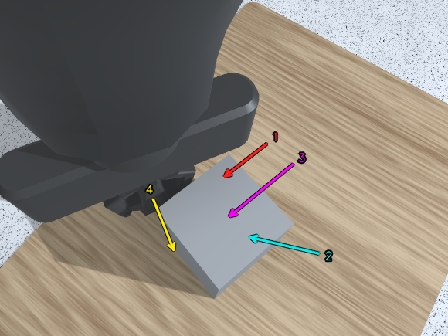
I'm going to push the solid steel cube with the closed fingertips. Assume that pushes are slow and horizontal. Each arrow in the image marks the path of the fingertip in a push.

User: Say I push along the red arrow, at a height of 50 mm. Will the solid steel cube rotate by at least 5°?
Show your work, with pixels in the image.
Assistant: The push goes from (266, 143) to (225, 176).
In the image, it goes mostly left.
The center of mass is at (221, 229). Projected to the push's height, it's at (223, 220).
The push's line passes above the center of mass.
Pushing left, above the center of mass, turns it counterclockwise.
Answer: Yes.
